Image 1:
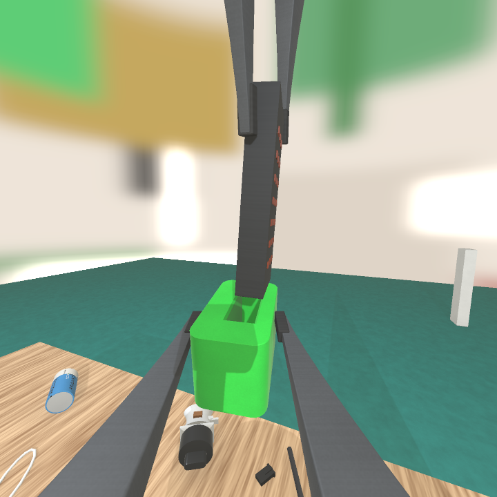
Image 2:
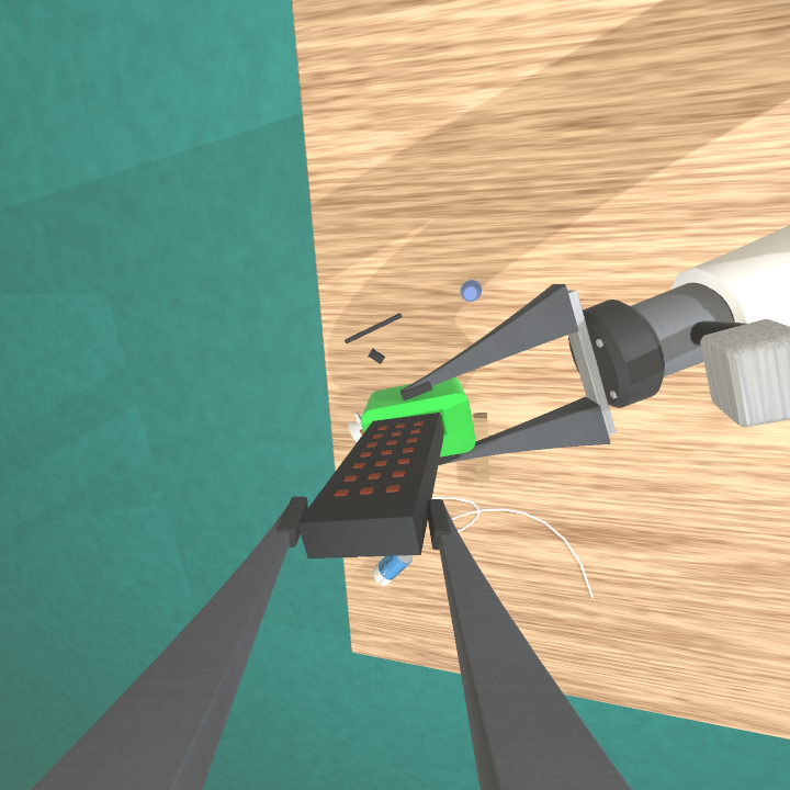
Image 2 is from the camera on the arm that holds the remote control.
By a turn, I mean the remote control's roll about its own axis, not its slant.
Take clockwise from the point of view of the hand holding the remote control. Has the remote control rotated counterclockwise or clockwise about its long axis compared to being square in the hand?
counterclockwise

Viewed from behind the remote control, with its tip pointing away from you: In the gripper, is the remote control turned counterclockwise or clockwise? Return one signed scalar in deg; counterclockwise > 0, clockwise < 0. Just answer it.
+14

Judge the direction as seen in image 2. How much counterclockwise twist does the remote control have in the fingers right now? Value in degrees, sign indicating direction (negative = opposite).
+14

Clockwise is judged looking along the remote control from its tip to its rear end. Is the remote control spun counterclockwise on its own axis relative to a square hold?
no
